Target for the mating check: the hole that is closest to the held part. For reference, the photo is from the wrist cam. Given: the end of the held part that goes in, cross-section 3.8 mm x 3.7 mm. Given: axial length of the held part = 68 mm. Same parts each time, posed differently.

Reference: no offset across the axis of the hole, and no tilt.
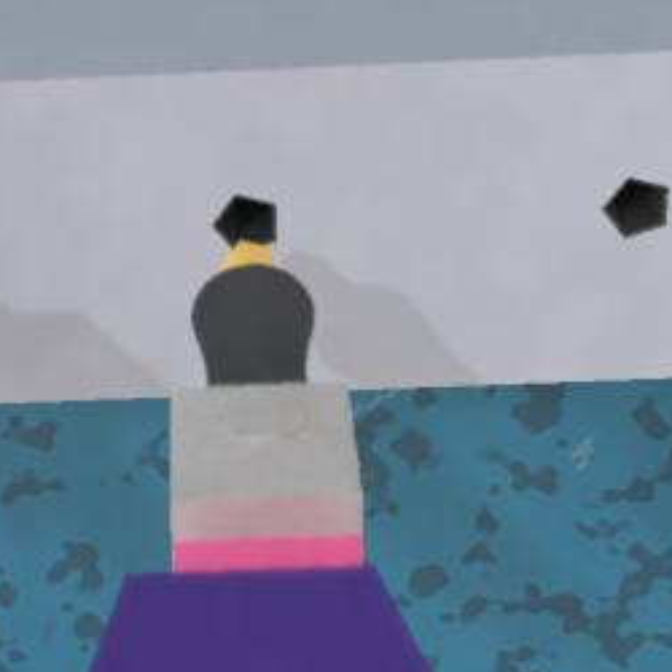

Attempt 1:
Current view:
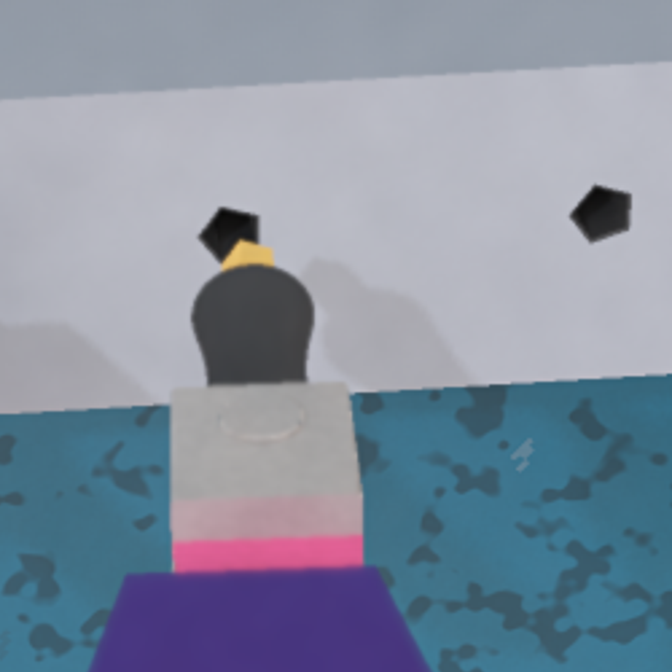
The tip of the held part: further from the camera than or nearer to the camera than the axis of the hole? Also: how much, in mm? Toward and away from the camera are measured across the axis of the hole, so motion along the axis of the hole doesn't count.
nearer, 3.0 mm

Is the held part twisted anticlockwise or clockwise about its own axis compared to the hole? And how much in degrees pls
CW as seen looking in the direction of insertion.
anticlockwise, 1 degree
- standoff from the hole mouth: 10.7 mm

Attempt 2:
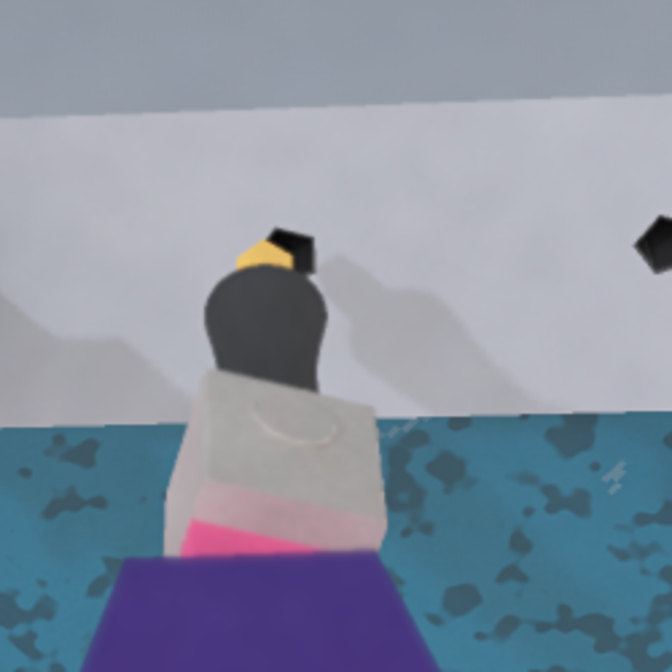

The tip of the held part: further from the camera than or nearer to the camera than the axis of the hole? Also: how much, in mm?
nearer, 4.2 mm

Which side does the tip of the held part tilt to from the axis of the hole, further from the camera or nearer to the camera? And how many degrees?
0 degrees

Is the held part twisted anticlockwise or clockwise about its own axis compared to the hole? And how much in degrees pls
clockwise, 17 degrees
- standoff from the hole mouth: 9.0 mm

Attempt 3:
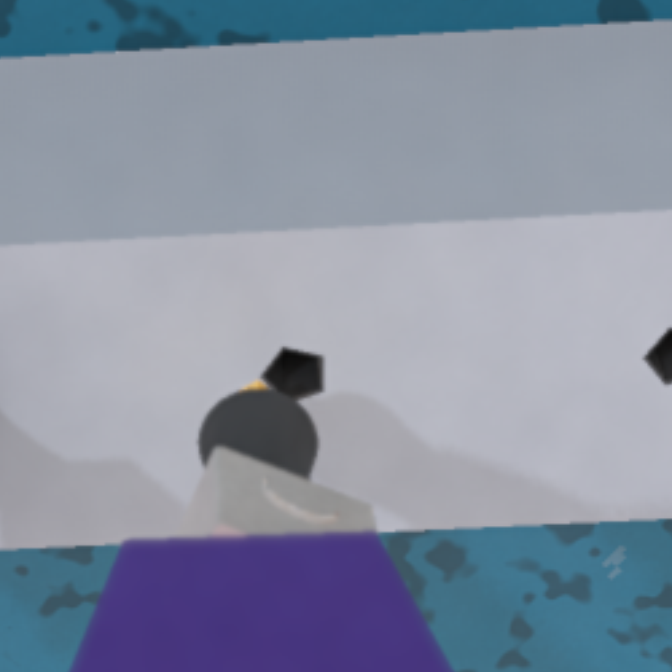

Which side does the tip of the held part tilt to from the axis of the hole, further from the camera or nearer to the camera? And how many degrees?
further, 11 degrees

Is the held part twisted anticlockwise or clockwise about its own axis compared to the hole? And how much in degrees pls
clockwise, 25 degrees
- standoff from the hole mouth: 4.0 mm

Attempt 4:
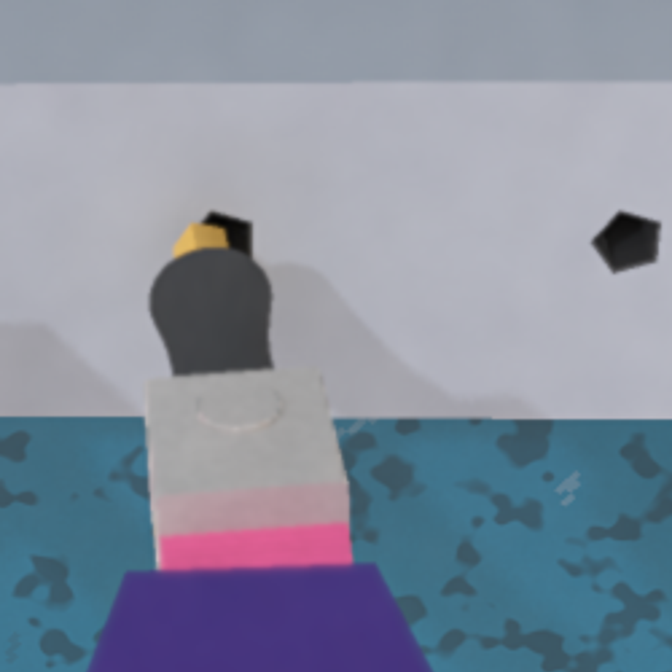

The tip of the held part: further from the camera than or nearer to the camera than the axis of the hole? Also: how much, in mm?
further, 0.1 mm

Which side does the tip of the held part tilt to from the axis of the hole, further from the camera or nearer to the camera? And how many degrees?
nearer, 1 degree

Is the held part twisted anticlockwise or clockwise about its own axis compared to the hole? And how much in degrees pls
anticlockwise, 2 degrees
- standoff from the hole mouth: 0.3 mm

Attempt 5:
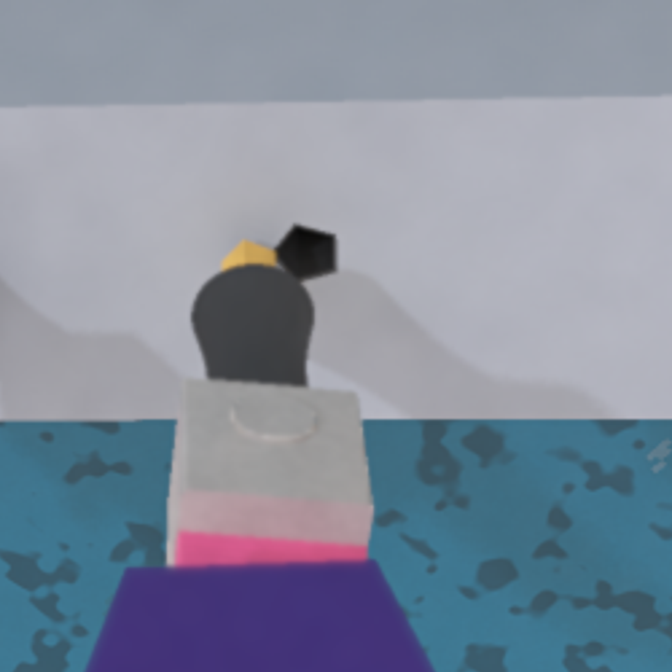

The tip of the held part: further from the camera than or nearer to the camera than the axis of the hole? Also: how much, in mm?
0.0 mm

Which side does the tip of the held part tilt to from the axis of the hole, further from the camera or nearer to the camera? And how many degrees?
further, 4 degrees

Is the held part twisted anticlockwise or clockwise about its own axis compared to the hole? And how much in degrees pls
clockwise, 8 degrees
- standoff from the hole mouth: 1.6 mm

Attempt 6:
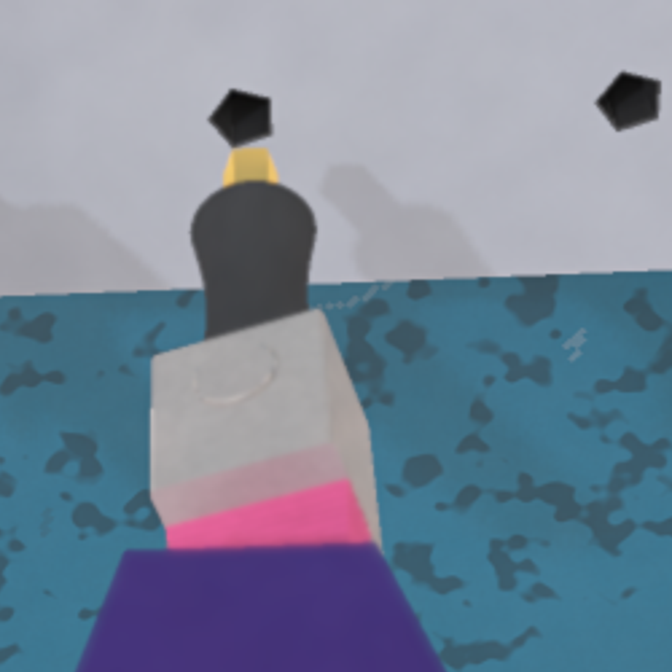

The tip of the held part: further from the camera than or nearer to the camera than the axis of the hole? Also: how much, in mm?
nearer, 2.0 mm

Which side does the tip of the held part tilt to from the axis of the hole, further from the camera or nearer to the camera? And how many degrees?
nearer, 5 degrees

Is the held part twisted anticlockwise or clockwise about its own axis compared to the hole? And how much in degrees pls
anticlockwise, 17 degrees
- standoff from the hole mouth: 11.4 mm
